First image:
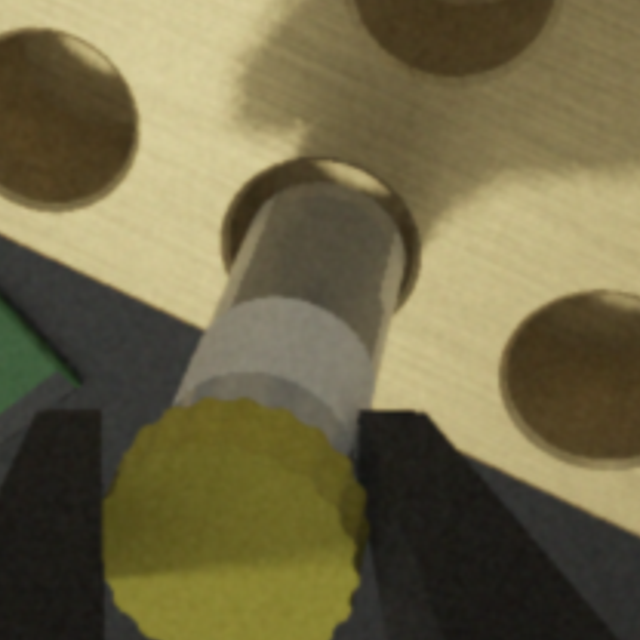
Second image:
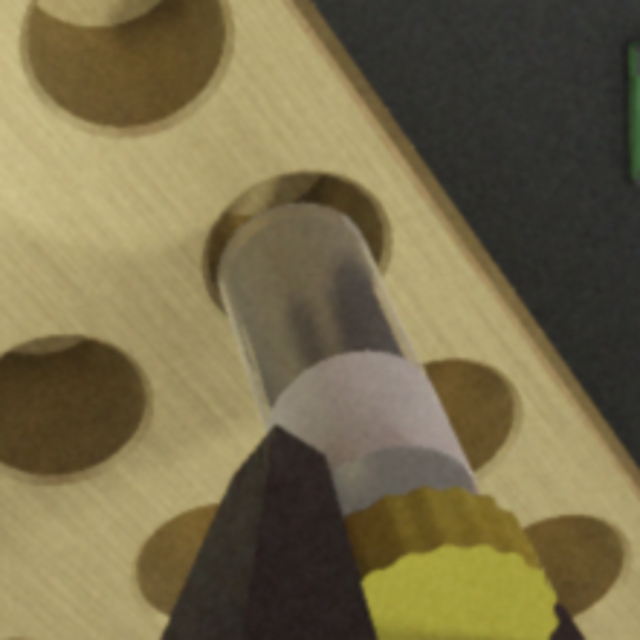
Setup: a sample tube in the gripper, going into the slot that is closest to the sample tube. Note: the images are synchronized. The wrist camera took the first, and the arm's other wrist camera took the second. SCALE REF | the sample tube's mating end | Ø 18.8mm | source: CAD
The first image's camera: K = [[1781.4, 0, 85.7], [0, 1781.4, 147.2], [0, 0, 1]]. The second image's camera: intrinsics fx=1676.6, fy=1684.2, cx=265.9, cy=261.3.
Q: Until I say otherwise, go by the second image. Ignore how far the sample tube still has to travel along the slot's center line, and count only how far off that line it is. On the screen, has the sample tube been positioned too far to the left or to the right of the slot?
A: It has been positioned too far to the left.
